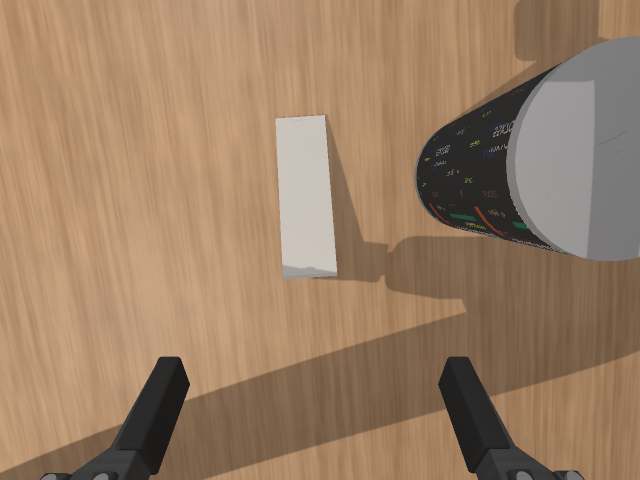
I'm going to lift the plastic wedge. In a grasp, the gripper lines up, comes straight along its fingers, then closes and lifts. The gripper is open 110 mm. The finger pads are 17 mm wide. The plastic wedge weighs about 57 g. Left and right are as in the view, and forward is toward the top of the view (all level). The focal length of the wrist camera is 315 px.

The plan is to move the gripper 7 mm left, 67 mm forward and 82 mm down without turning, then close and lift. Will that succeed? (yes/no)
yes

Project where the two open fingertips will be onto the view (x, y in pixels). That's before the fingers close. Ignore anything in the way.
(220, 207) and (388, 208)

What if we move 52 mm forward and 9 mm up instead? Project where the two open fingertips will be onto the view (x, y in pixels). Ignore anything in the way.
(168, 253) and (458, 255)

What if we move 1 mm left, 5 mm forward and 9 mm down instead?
(191, 350) and (433, 350)

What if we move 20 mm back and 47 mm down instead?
(220, 358) and (408, 358)

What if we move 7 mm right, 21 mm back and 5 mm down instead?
(208, 406) and (449, 406)

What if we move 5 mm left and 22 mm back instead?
(177, 417) and (428, 416)

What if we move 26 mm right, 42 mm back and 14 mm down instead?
(256, 435) and (479, 434)

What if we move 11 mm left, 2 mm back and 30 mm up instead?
(117, 425) and (445, 424)
